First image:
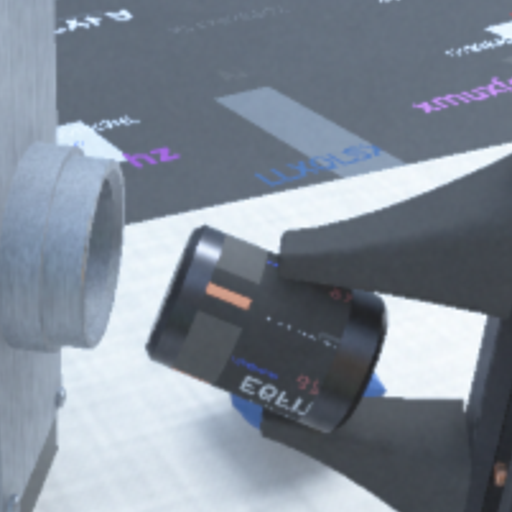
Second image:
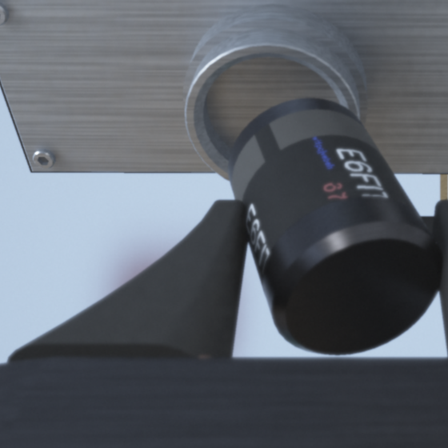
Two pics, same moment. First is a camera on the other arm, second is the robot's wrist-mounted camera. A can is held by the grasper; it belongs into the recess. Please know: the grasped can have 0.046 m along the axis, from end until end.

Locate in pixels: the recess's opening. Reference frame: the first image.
(105, 255)
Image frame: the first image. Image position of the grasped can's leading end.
(168, 288)
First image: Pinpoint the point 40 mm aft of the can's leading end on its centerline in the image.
(333, 356)
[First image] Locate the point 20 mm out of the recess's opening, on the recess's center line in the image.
(193, 265)
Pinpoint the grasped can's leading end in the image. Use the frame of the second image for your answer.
(298, 157)
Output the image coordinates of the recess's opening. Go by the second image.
(272, 125)
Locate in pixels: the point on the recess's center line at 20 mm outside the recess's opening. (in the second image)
(265, 173)
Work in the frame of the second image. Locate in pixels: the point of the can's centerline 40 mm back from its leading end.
(352, 276)
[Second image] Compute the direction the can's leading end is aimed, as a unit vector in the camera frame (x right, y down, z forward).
[-0.30, -0.62, 0.73]
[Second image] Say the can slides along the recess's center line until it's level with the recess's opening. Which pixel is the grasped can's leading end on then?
(301, 123)
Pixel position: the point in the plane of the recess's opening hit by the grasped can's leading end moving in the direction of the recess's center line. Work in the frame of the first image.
(105, 280)
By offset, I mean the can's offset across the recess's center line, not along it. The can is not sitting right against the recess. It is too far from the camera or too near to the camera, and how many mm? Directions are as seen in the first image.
Too far from the camera, by 4.2 mm.
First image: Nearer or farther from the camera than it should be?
farther
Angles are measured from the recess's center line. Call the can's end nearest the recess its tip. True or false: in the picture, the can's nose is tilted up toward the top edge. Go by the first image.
True
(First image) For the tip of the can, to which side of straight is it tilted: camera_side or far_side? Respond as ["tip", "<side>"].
["tip", "camera_side"]
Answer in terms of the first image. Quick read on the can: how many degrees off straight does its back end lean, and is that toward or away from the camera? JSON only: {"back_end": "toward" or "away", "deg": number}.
{"back_end": "away", "deg": 9}
